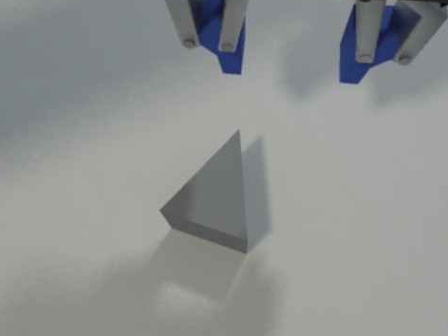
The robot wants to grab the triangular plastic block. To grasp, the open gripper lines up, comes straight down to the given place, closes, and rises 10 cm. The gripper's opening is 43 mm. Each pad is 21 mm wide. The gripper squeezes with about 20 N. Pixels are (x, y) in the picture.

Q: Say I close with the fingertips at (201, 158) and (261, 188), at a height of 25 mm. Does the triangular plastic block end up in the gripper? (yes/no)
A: yes
